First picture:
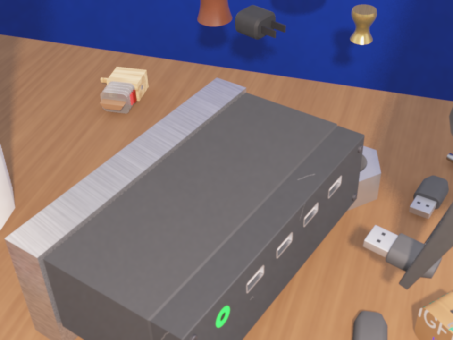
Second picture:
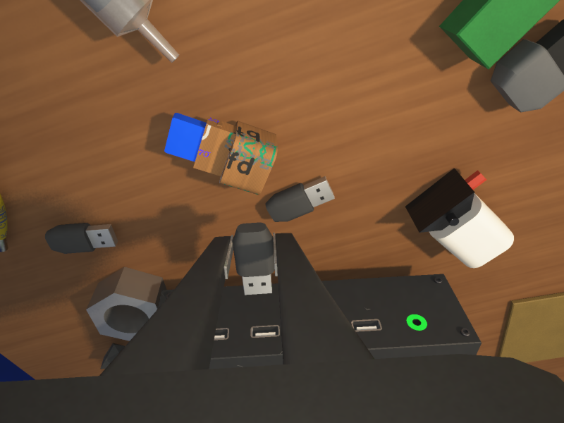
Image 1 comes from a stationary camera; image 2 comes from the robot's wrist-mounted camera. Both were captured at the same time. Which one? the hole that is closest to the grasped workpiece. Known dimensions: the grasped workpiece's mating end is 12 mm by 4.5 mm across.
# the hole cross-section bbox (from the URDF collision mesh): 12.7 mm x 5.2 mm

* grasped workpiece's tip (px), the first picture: (368, 235)
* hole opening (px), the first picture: (310, 214)
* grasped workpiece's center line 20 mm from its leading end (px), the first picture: (409, 254)
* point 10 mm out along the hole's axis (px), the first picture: (329, 222)
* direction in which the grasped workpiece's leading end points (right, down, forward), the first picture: [-0.83, -0.40, 0.40]
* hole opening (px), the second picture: (265, 331)
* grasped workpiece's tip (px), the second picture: (258, 290)
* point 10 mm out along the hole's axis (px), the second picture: (264, 318)
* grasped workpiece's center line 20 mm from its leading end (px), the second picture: (254, 254)
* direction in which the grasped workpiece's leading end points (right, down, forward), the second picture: [0.05, 0.85, 0.52]
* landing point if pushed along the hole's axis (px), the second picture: (262, 333)
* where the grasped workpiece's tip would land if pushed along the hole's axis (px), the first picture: (312, 211)
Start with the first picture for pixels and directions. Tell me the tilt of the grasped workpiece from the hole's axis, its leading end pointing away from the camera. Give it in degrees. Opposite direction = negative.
-4
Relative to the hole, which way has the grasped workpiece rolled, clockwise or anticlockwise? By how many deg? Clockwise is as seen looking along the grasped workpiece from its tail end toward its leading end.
0°
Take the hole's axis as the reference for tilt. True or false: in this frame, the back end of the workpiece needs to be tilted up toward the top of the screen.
True
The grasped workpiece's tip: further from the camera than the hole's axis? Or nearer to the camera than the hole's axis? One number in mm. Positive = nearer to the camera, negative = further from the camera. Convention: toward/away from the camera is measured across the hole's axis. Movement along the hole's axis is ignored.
-0.3
